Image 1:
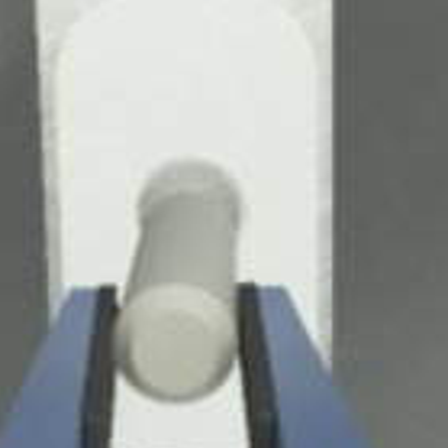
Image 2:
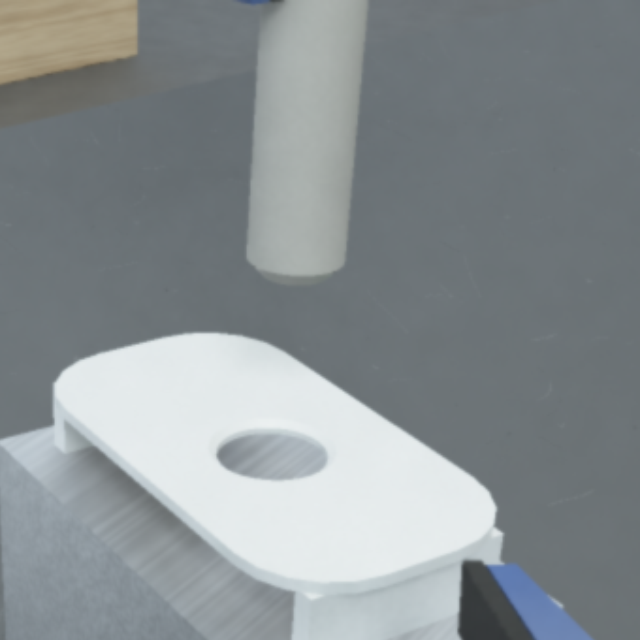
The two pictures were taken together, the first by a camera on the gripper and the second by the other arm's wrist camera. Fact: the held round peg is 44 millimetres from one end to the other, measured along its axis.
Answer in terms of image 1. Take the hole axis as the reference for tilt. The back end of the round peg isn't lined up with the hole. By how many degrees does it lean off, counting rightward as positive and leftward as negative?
-2.2°

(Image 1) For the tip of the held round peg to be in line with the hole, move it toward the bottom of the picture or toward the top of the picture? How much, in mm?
2.2 mm down

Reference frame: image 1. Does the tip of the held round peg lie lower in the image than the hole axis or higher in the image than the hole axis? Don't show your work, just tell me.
Higher

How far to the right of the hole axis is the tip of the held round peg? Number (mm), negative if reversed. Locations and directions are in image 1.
-0.2

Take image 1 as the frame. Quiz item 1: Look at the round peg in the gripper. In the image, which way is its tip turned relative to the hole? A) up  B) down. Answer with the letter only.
A

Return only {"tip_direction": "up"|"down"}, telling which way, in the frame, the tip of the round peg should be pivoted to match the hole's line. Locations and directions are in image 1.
{"tip_direction": "down"}

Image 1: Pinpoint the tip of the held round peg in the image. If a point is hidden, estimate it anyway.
[188, 235]

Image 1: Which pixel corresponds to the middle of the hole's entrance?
[188, 216]

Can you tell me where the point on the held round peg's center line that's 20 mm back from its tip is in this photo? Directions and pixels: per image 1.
[183, 280]

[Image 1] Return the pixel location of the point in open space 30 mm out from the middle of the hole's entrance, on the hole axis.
[191, 265]

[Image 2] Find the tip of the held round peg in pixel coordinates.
[294, 273]

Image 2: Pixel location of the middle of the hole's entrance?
[272, 448]

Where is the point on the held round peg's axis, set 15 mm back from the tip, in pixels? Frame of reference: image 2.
[303, 145]

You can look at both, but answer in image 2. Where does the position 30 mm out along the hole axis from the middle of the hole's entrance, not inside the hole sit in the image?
[285, 219]

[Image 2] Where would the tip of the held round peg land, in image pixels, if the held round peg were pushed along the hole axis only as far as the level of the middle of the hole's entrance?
[283, 455]

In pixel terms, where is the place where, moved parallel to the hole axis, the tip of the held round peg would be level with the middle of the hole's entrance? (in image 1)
[186, 199]

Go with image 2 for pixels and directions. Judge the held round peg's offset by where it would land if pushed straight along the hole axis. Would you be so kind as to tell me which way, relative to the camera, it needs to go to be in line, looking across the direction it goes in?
Away from the camera
